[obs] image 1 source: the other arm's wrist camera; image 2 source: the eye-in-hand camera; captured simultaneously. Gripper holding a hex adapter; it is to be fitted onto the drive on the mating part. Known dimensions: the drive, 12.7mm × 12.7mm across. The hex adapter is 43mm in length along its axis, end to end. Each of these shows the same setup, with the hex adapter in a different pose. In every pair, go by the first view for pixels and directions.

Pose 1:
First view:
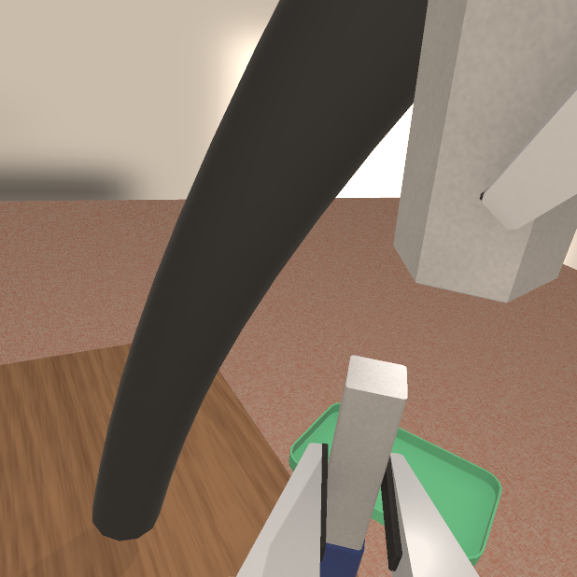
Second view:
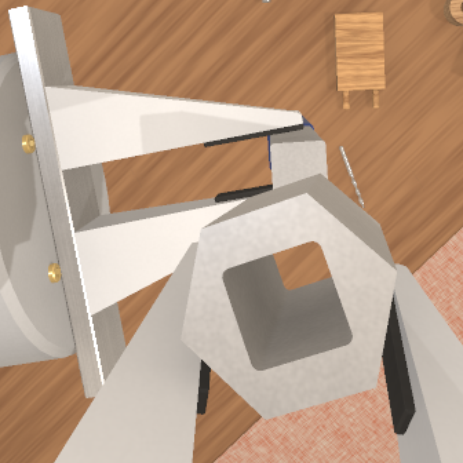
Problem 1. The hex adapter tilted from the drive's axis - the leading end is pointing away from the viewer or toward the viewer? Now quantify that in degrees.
away, 7°
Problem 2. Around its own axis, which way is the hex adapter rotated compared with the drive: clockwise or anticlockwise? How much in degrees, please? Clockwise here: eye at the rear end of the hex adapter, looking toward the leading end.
anticlockwise, 16°
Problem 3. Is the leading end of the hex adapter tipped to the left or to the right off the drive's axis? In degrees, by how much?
right, 4°
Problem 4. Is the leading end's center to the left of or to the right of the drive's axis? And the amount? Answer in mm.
right, 11 mm

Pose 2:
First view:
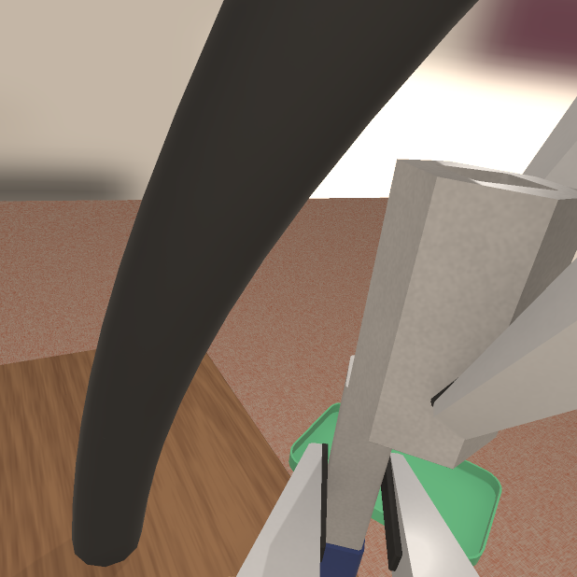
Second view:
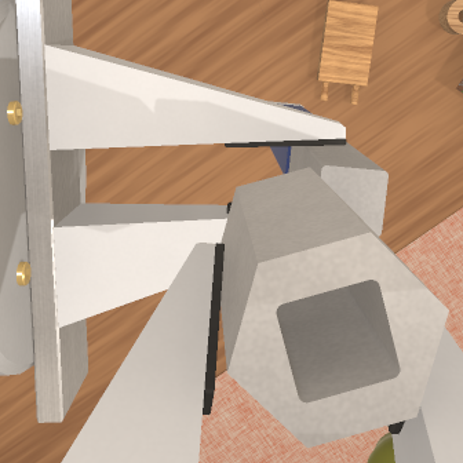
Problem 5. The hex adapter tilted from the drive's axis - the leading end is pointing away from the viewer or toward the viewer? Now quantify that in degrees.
toward, 2°
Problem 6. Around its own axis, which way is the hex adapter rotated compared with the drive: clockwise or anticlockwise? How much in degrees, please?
anticlockwise, 20°
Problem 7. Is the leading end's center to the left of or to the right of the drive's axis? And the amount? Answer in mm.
right, 10 mm

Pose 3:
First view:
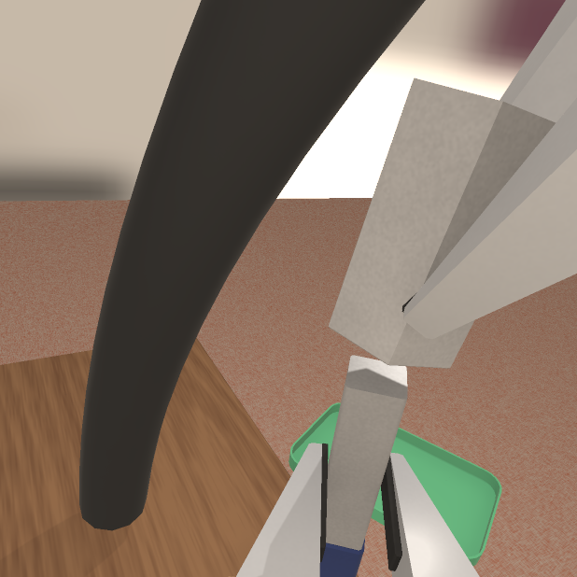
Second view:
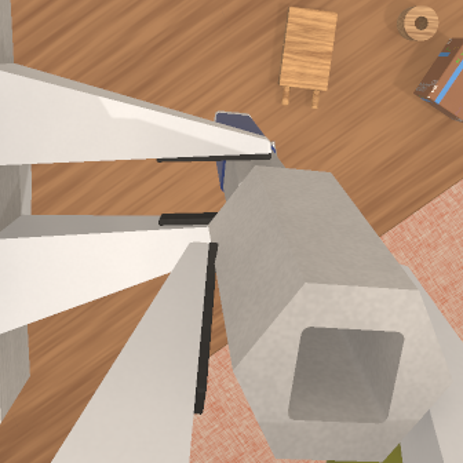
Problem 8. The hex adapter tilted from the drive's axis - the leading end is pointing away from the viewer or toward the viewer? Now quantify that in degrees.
toward, 5°
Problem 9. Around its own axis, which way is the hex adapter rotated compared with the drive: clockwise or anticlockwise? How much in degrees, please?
clockwise, 1°
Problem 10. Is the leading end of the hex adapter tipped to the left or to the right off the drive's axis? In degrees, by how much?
left, 8°
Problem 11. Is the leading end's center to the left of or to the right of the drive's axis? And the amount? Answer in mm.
0 mm

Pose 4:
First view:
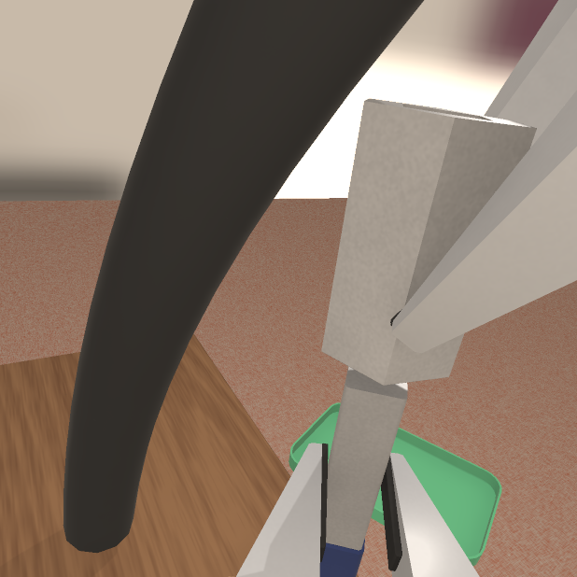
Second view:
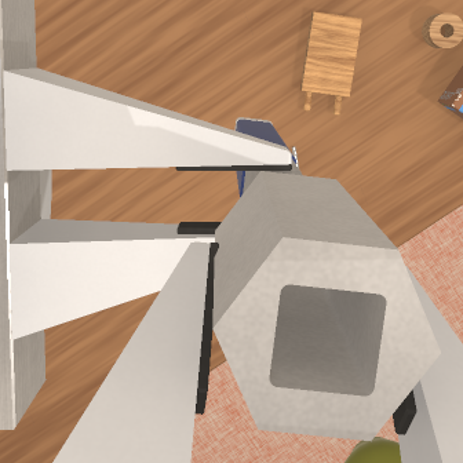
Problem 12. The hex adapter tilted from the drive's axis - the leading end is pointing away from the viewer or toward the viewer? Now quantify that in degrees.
0°
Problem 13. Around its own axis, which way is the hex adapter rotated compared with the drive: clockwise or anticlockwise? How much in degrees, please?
0°
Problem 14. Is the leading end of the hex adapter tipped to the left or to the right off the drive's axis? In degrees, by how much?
0°
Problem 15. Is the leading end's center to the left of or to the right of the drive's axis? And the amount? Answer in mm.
0 mm

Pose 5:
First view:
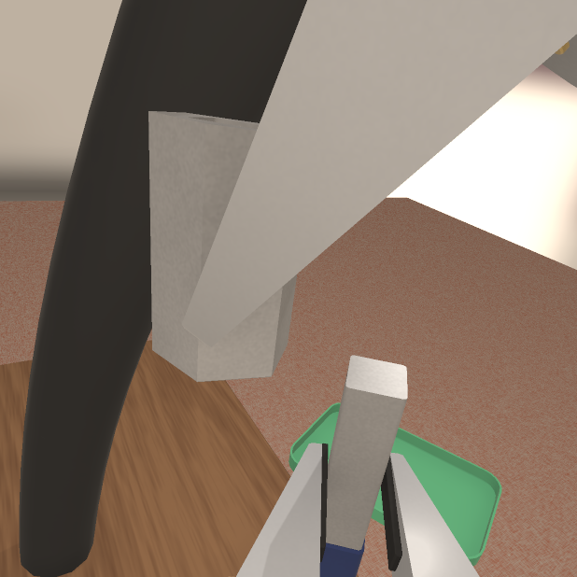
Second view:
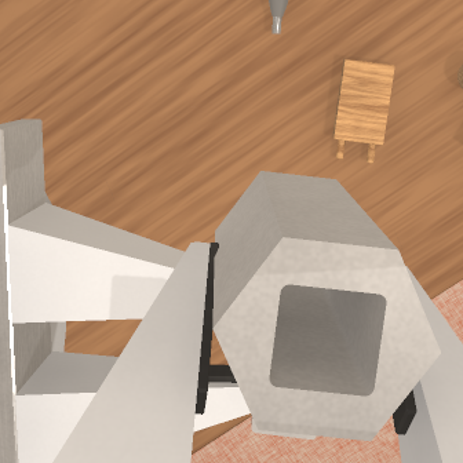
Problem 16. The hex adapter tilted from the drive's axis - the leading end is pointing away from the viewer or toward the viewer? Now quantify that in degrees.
toward, 4°
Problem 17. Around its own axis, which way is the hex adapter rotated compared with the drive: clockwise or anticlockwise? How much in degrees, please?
clockwise, 1°
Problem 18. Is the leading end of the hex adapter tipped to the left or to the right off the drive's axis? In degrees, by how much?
left, 1°
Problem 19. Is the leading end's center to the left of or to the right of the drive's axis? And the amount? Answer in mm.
left, 33 mm

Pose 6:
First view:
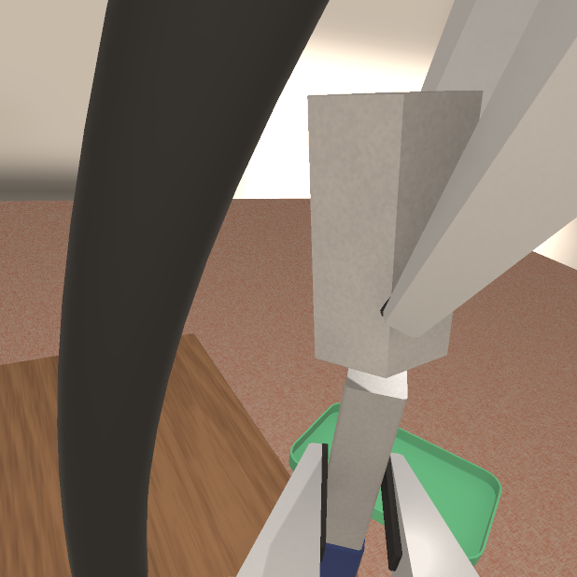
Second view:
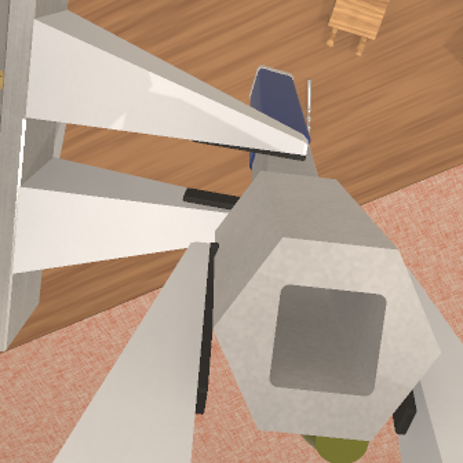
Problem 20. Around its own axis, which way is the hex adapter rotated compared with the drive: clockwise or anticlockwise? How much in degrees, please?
anticlockwise, 9°
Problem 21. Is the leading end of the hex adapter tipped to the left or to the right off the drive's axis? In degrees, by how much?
right, 9°
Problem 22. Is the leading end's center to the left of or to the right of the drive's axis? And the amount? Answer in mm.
left, 2 mm
